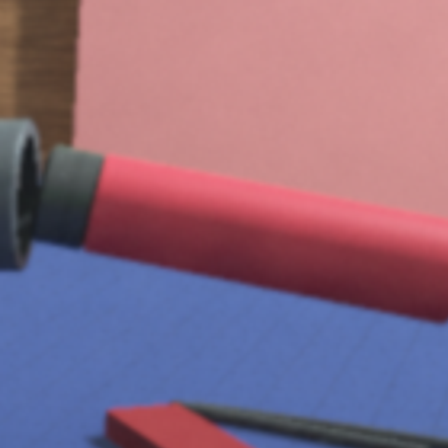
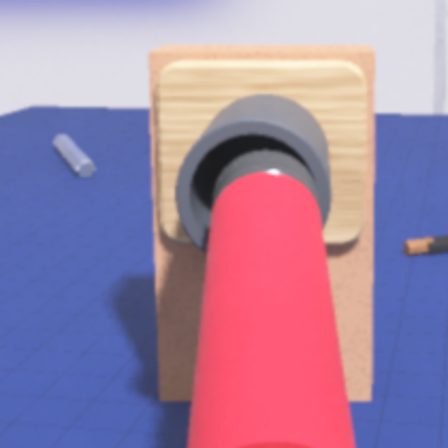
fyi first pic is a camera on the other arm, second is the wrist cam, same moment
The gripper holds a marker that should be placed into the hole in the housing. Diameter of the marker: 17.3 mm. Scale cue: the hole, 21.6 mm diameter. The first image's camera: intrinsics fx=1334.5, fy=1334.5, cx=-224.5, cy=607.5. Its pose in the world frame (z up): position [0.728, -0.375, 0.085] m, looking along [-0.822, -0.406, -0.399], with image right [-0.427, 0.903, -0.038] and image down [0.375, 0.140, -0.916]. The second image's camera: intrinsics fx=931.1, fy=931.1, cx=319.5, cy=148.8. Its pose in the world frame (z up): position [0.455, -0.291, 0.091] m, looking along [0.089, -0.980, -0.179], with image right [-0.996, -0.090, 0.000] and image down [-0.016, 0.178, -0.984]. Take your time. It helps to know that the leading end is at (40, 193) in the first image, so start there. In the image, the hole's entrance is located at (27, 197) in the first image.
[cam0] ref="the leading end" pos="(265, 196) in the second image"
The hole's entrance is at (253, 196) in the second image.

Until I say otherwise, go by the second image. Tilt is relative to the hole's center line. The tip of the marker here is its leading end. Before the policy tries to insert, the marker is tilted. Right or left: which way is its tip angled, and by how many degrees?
Left, 4 degrees
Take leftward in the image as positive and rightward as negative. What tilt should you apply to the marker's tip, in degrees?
-4°
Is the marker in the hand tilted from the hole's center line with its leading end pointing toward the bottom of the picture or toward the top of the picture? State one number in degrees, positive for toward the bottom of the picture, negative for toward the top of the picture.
-11
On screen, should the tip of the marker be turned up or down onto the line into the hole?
down
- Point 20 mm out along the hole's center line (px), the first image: (140, 197)
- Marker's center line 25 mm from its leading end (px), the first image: (178, 220)
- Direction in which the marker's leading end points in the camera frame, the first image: [-0.95, -0.25, 0.19]
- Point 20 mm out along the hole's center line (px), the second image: (243, 227)
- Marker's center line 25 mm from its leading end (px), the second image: (267, 268)
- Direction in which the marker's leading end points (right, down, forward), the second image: [-0.06, -0.36, 0.93]
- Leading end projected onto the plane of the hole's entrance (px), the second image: (266, 193)
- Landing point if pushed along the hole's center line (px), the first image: (29, 193)
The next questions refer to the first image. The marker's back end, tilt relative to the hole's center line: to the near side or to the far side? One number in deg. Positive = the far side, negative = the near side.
5
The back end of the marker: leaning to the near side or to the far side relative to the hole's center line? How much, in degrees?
Far side, 5°
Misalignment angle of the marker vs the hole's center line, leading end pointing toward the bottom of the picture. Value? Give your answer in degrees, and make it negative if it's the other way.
-11
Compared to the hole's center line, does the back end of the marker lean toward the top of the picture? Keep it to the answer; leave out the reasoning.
No
